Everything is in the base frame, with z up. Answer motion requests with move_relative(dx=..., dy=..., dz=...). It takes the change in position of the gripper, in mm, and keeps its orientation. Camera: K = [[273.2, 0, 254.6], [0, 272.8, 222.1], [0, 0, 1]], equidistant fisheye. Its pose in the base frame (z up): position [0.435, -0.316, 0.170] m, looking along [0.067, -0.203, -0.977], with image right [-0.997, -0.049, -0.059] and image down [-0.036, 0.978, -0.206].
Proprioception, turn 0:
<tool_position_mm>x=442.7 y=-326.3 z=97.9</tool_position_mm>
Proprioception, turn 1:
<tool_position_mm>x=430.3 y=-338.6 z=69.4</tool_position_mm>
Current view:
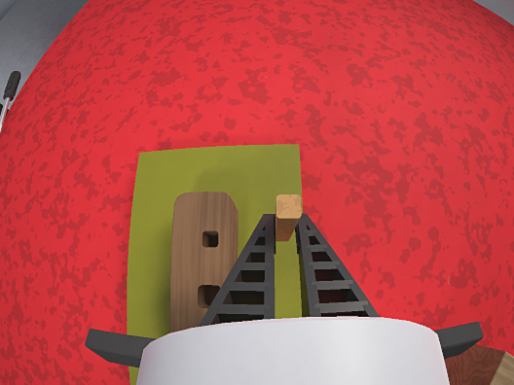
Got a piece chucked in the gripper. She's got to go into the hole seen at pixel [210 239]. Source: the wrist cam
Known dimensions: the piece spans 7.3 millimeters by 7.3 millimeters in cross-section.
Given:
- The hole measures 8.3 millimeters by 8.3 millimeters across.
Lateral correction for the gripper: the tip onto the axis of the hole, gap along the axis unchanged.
move_relative(dx=35.3, dy=3.5, dz=0.0)
